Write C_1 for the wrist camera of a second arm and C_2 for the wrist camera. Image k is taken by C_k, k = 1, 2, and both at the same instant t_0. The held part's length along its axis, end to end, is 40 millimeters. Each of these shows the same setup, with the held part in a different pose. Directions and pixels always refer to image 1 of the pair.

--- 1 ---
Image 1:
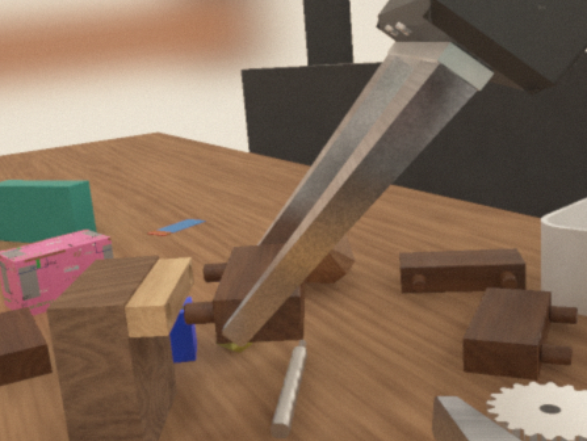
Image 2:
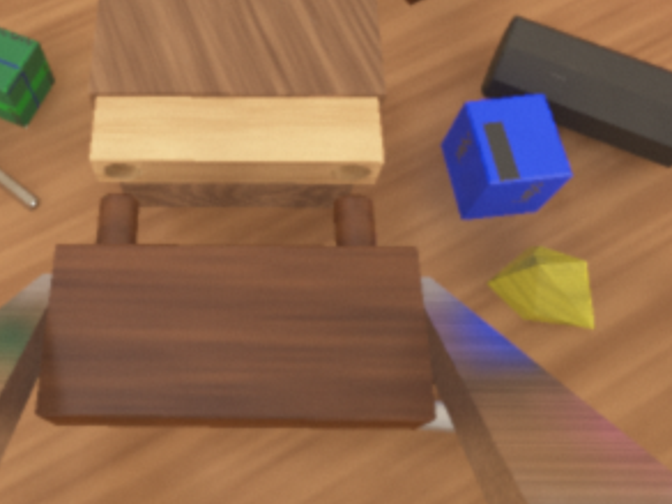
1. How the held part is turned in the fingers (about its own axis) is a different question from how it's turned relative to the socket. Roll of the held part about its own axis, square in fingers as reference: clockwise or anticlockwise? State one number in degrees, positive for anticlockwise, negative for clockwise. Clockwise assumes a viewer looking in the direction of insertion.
0
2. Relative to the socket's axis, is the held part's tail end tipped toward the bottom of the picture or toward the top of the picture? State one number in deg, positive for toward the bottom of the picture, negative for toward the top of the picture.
0
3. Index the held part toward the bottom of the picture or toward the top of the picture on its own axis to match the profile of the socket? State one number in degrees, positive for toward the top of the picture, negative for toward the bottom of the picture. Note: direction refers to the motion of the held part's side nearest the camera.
0
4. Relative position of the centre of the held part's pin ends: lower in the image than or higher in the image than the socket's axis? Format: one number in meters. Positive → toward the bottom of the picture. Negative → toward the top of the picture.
0.0000
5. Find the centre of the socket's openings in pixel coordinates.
[180, 292]
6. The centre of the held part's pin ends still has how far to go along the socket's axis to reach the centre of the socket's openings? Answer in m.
0.0058 m

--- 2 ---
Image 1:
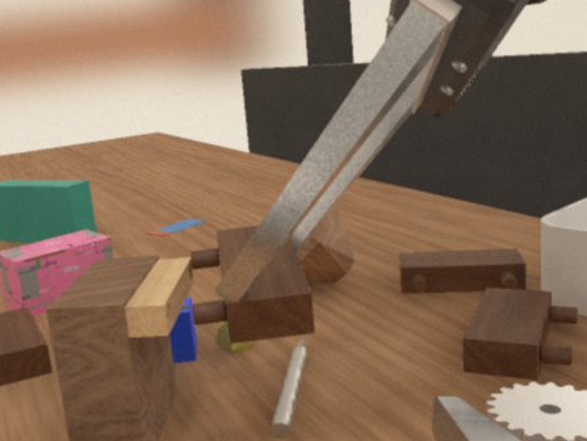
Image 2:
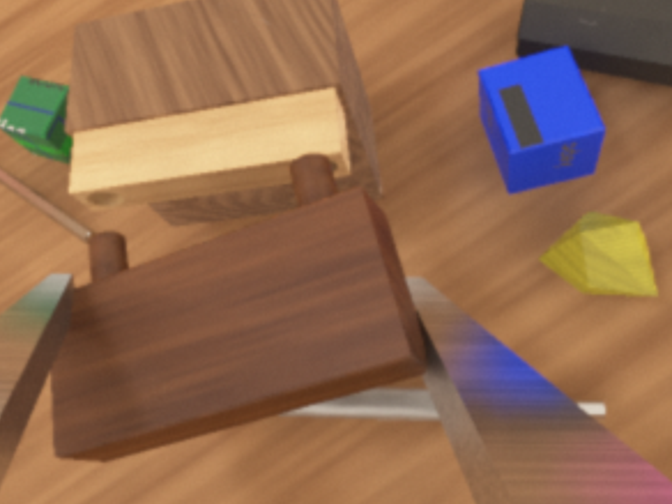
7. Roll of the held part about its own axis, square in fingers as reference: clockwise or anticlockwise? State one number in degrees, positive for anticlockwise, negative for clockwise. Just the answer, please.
26
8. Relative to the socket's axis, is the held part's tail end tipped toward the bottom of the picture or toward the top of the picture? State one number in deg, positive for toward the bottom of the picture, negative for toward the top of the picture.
-4
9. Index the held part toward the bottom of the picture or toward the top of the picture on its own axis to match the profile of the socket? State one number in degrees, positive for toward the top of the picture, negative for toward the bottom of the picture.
8
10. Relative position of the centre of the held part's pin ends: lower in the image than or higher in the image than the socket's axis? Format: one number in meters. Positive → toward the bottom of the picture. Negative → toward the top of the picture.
-0.0025
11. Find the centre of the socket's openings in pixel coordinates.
[180, 292]
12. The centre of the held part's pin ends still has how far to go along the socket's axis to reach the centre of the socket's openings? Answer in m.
0.0047 m

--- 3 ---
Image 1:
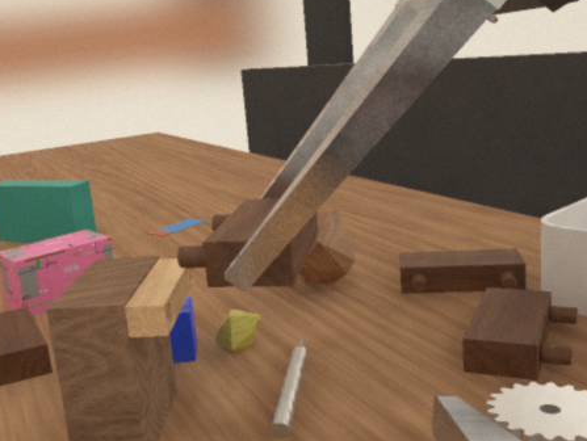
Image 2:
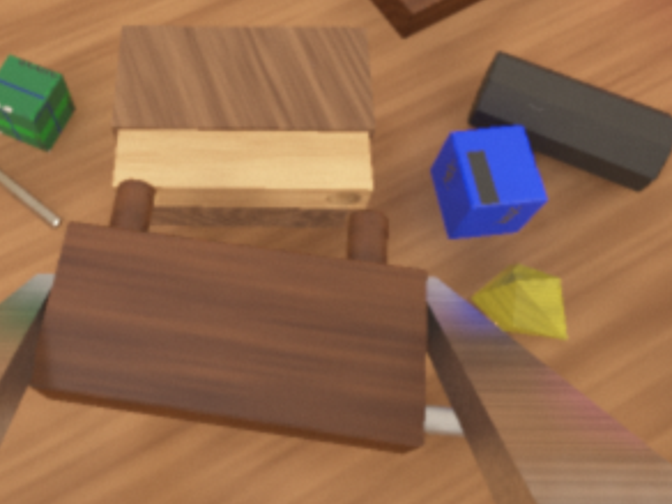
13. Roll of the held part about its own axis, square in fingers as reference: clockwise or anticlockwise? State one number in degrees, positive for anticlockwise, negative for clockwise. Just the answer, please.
0
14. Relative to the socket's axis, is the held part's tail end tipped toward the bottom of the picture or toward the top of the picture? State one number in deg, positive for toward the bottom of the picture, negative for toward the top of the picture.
3
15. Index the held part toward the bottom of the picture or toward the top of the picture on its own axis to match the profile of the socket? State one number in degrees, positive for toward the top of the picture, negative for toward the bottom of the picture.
0
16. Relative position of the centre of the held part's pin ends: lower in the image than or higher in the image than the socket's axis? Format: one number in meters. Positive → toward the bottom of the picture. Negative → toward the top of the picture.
-0.0194
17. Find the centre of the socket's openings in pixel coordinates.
[180, 292]
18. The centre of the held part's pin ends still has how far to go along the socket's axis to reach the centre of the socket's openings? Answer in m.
0.0087 m

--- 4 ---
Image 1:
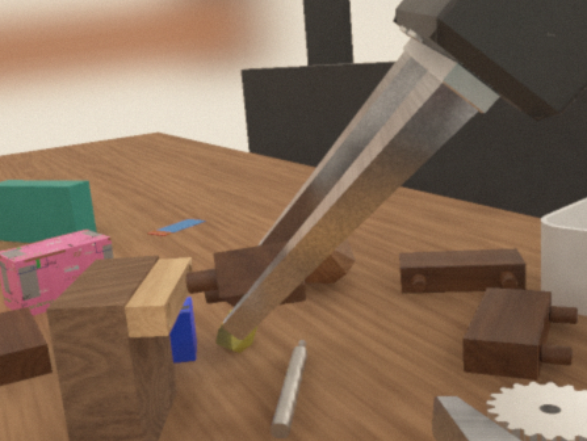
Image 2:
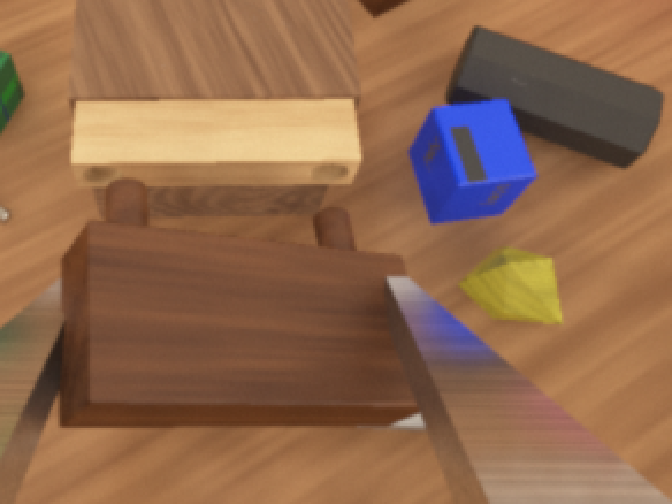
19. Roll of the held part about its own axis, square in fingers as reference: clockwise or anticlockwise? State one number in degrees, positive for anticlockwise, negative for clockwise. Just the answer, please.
-27
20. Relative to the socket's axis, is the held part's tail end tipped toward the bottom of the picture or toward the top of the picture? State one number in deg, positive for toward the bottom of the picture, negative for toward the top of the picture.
-5
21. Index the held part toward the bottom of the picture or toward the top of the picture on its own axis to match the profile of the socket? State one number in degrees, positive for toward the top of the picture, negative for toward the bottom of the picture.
-25
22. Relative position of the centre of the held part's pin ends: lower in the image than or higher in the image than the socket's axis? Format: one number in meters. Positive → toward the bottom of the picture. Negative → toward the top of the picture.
-0.0008
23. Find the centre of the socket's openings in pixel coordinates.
[180, 292]
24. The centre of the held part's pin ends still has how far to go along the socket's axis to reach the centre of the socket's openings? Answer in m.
0.0058 m
